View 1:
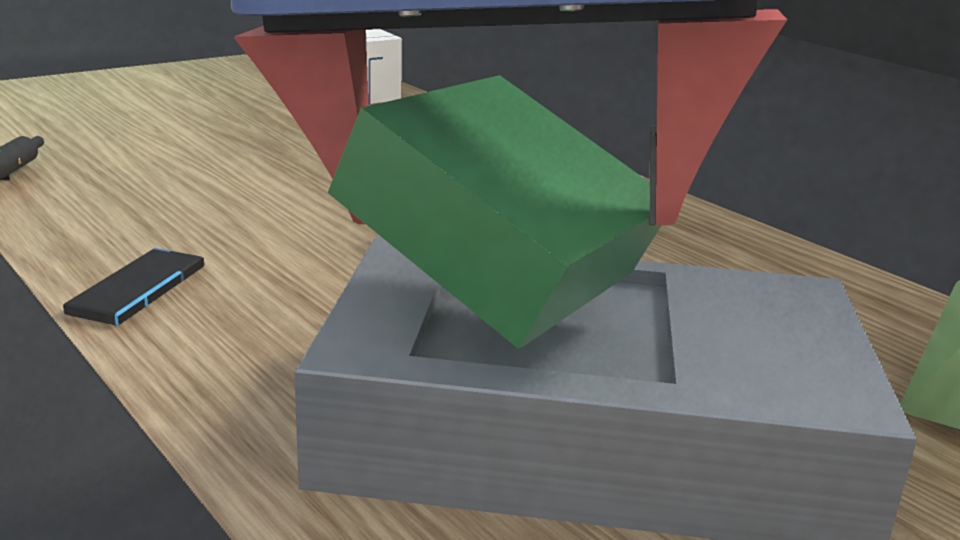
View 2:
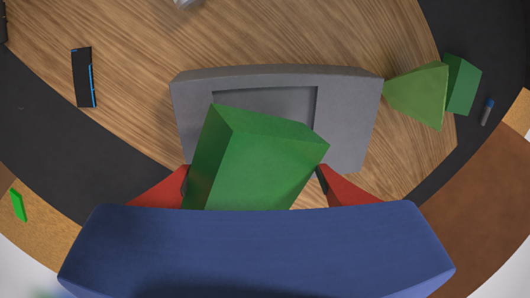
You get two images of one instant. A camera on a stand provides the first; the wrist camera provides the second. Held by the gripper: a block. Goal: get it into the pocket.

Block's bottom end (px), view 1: [488, 235]
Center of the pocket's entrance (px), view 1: [549, 310]
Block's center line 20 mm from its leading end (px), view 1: [522, 170]
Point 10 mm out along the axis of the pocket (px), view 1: [552, 275]
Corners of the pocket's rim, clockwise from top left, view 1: [450, 252], [665, 272], [676, 384], [409, 355]
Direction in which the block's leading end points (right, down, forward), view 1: [-0.39, 0.75, 0.53]
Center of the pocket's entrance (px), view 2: [266, 134]
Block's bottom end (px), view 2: [243, 161]
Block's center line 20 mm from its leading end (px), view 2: [261, 186]
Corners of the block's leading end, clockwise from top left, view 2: [210, 102], [302, 122], [262, 195], [181, 202]
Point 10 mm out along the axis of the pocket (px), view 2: [269, 142]
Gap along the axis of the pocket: 20.8 mm
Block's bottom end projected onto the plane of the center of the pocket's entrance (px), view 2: [240, 141]
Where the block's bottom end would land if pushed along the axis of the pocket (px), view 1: [484, 310]

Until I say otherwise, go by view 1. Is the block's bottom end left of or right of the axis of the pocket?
Left

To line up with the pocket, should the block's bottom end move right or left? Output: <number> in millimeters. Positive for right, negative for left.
16.6

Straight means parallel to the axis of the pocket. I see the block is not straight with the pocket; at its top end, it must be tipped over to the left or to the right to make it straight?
It must be tipped to the left.

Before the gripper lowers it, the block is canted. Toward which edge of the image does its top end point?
Right

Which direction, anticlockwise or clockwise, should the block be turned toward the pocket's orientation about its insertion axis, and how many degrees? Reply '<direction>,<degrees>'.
anticlockwise,26

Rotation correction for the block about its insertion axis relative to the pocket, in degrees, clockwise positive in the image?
-26

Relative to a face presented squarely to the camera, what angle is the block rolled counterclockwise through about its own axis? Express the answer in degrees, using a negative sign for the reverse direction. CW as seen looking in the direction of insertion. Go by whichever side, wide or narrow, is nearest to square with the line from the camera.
-21

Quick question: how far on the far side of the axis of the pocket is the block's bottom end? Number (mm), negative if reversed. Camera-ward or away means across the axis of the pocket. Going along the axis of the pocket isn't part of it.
-2.6

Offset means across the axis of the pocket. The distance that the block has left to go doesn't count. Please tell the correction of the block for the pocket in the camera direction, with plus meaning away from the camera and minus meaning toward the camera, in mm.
+2.6 mm

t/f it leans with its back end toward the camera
true

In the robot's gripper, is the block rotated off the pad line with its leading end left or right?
Left

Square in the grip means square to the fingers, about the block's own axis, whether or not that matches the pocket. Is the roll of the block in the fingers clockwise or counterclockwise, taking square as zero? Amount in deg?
Clockwise, 26°

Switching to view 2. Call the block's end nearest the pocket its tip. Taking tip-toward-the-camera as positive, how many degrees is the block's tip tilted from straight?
11 degrees

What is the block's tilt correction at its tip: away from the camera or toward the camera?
The tip needs 11° away from the camera.
